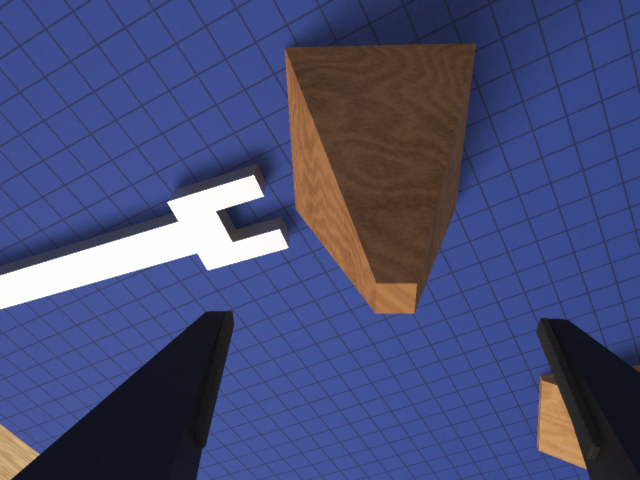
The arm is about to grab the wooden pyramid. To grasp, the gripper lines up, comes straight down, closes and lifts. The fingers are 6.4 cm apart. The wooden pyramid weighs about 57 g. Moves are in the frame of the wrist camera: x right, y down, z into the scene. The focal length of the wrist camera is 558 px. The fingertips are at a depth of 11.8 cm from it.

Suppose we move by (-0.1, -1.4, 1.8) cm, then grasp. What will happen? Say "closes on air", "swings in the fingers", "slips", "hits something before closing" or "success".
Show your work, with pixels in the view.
Open fingertips: (240, 250) and (503, 255)
Their height above the table: 5.5 cm
Way in: clear.
The fingers overlap it by 2.2 cm from their tips.
Width at the pads: 2.2 cm
Once gripped, the pads press on it about 15° from head-on.
Weight: about 57 g
Center of mass: (380, 167), 0.7 cm horizontally from the middle of where it's gripped
The pads can hold that.
Answer: success

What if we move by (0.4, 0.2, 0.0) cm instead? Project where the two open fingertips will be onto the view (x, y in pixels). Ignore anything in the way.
(251, 325) and (555, 332)

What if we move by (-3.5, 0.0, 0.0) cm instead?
(71, 317) and (372, 324)
